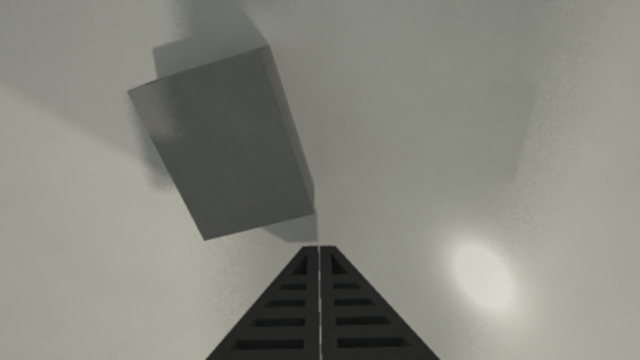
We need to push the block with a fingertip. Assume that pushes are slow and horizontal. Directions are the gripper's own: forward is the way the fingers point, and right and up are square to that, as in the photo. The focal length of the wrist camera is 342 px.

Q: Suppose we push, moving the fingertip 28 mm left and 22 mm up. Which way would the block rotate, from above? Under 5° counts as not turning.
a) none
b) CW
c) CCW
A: b

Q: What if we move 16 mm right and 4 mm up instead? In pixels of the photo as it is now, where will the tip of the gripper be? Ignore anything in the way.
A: [373, 247]

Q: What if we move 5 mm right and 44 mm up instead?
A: [338, 115]

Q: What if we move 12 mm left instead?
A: [280, 260]

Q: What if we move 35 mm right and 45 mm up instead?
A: [459, 109]

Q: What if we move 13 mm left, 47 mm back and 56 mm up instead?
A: [193, 114]
